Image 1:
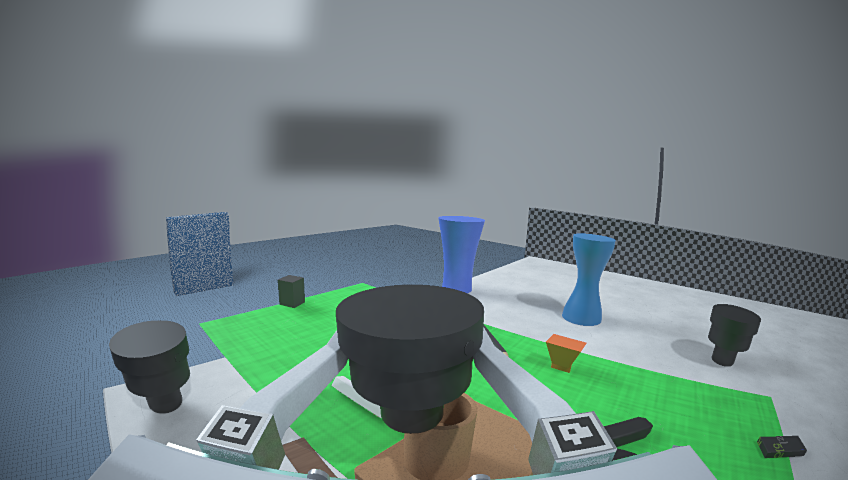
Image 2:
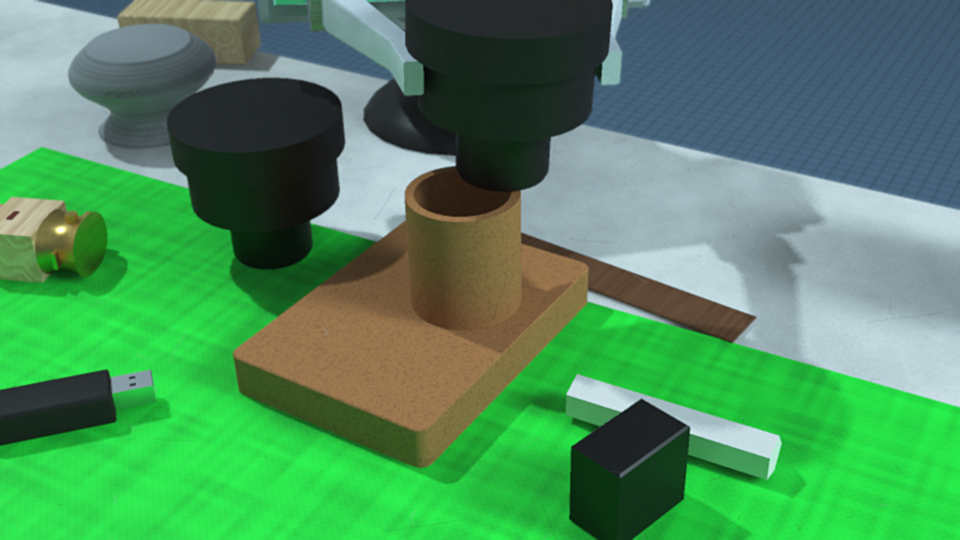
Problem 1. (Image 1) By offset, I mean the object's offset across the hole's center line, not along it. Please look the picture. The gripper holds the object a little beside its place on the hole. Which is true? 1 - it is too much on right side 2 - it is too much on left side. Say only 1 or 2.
2
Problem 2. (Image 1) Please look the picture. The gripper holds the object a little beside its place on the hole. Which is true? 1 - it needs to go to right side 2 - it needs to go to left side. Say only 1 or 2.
1
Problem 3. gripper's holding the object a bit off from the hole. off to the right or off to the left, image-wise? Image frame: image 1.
to the left
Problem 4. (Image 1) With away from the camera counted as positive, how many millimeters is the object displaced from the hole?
-9.2 mm
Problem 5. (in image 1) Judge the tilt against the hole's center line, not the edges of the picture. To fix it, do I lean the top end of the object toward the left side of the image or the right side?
Right side
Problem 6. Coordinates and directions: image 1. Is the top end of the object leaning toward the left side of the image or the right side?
Left side
